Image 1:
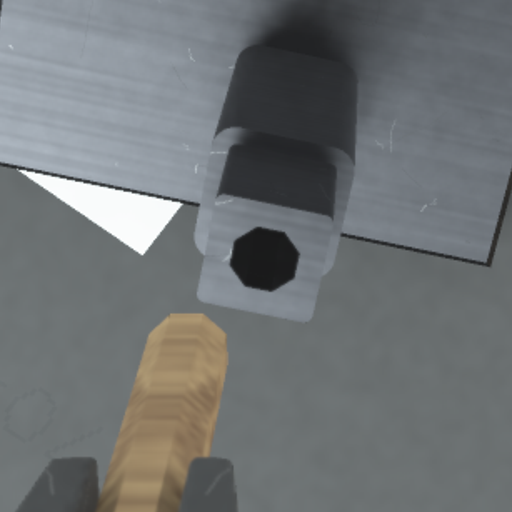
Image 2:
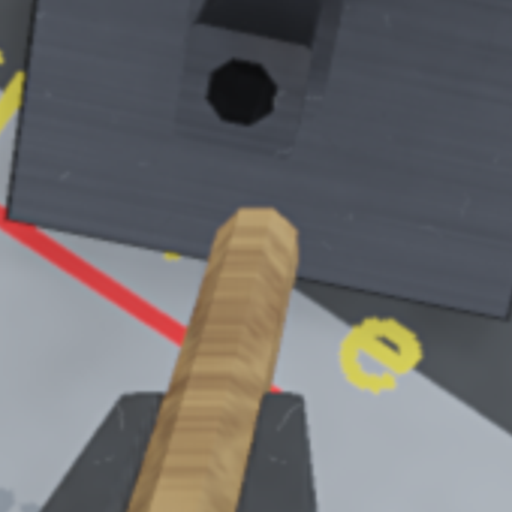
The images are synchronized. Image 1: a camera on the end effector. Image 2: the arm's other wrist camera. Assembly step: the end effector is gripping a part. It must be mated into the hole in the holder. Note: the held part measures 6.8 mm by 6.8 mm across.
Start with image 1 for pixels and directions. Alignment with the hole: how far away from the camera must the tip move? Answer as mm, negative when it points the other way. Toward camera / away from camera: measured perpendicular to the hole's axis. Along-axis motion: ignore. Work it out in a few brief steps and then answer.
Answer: Image 1: tip at (188, 347), hole at (264, 259)
Image 2: tip at (258, 244), hole at (241, 92)
Let g be the gap along the axis, d the offset away from image 1's camera, and s the offset to the right in image 1
s ≈ -5.4 mm
In image 1 it looks 8.8 mm out along the axis: 0.39 g + 0.92 d + 0.04 s = 8.8
In image 2 it looks 11.9 mm out along the axis: 0.35 g - 0.93 d + 0.14 s = 11.9
Solving: g = 29.3 mm, d = -2.6 mm
Final answer: +2.6

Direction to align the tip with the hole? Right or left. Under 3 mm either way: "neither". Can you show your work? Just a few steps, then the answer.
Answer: Tip at (188, 347), hole at (264, 259)
Gap along the axis ≈ 29.4 mm
Pushed straight in, it lands at (218, 226)
Its miss has a component of 51.6 px left
Scale that way ≈ 9.49 px/mm
Offset = 51.6 / 9.49 = 5.4 mm
Final answer: Right
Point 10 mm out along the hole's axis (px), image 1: (258, 297)
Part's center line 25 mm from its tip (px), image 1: (153, 491)
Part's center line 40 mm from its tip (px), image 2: (192, 498)
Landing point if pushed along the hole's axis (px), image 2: (289, 127)
